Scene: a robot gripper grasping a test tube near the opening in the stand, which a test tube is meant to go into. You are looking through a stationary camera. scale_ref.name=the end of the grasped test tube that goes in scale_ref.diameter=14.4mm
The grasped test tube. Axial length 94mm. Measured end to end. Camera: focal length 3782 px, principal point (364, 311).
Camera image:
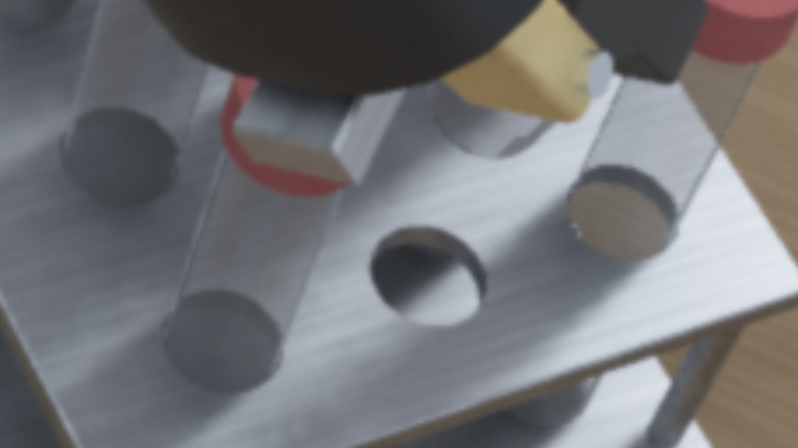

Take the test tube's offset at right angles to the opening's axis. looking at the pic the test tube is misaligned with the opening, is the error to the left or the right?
to the left
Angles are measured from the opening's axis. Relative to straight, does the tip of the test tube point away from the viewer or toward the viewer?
away
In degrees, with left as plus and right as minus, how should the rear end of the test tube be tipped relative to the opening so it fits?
+9°
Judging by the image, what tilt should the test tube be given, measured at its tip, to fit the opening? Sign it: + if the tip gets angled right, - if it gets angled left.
9°
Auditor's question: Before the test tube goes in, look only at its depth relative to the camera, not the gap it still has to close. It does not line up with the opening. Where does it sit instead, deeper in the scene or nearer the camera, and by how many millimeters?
Nearer the camera, 6.5 mm
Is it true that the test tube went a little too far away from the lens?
No
